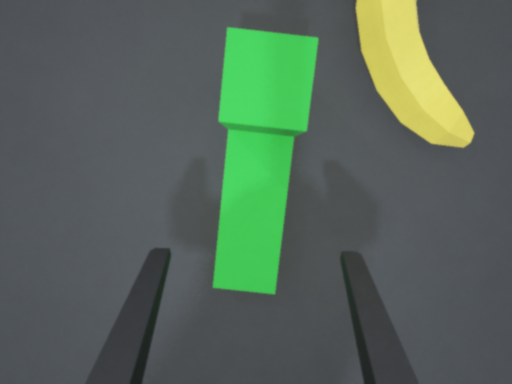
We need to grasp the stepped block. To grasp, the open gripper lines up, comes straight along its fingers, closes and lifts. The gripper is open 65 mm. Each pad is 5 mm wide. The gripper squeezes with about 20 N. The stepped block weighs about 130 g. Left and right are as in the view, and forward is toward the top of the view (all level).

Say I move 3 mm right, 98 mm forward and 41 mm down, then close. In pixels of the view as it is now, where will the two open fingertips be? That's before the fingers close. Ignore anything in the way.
[194, 23] and [332, 25]

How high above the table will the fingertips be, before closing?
39 mm

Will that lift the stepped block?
Yes.
